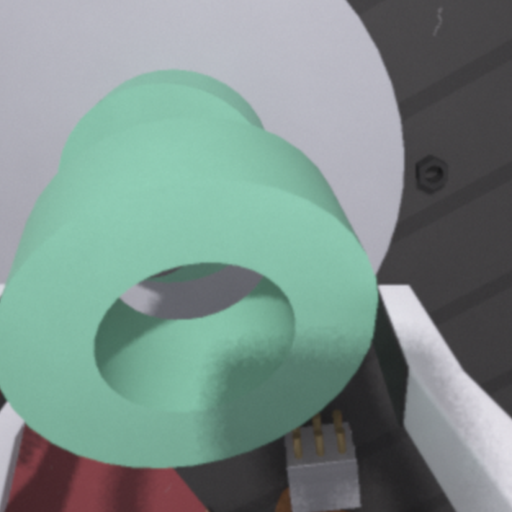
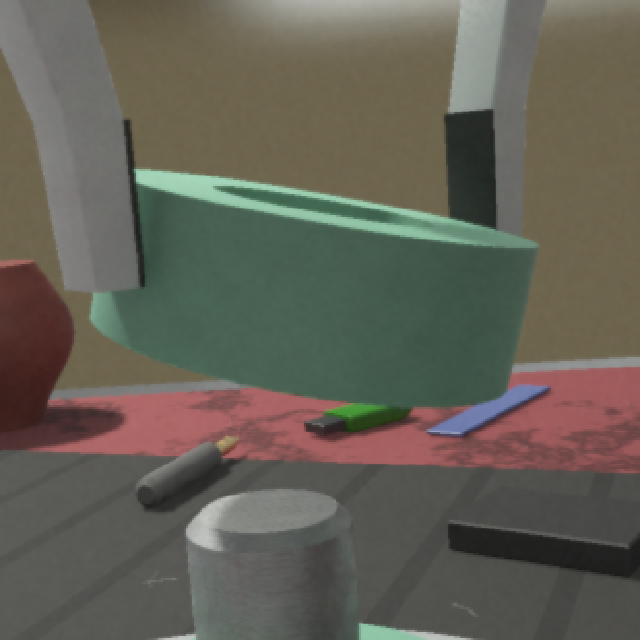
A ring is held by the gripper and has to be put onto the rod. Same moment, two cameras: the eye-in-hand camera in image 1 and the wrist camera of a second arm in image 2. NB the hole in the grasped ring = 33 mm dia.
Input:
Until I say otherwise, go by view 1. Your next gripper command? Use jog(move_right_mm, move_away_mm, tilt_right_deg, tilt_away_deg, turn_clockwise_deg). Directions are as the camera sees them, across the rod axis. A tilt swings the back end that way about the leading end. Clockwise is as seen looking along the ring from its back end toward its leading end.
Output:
jog(-10.2, 10.5, -12, -7, 0)
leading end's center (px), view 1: (190,257)
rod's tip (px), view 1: (146,238)
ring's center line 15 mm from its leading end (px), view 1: (195,313)
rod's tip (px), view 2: (268,509)
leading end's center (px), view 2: (299,345)
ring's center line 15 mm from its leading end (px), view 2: (317,247)
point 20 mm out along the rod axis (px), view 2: (257,370)
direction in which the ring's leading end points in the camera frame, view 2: [-0.17, 0.96, 0.20]
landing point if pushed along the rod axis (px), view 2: (309,480)
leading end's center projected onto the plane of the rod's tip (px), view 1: (200,211)
